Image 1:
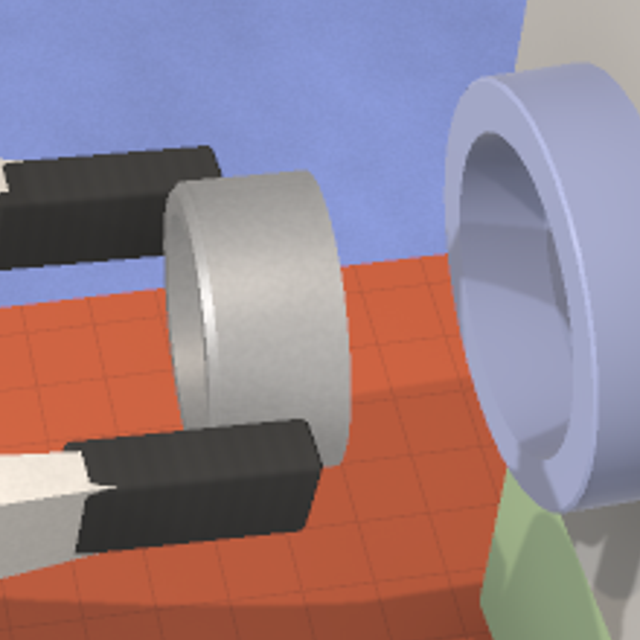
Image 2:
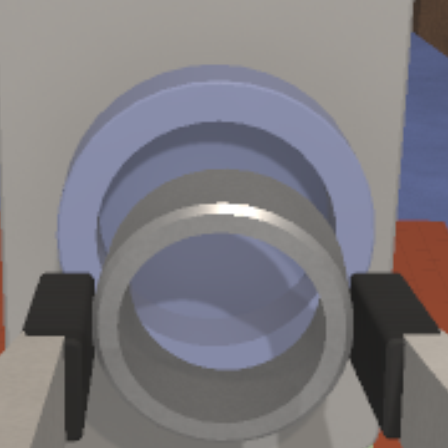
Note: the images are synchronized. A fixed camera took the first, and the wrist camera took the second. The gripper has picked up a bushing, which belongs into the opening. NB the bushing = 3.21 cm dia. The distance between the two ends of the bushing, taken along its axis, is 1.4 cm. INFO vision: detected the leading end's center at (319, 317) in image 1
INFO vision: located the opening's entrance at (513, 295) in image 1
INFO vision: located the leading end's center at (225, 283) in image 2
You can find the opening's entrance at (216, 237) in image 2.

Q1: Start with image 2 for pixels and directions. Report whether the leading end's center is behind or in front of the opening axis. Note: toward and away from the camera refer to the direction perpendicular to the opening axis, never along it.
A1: In front

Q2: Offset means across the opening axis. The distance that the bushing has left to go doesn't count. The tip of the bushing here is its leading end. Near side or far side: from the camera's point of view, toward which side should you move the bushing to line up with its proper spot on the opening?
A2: Far side

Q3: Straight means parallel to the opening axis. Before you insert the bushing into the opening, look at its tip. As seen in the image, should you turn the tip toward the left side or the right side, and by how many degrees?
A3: The left side, 5 degrees
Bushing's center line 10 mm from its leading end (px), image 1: (227, 326)
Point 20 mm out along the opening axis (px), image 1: (335, 325)
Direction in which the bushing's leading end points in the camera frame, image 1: [1.00, -0.09, 0.03]
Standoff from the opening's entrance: 22.0 mm
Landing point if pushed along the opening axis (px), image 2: (217, 226)
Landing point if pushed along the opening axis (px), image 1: (515, 285)

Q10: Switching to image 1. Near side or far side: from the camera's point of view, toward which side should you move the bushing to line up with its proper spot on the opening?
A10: Far side

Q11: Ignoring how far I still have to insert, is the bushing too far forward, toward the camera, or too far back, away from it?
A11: It's too far forward.
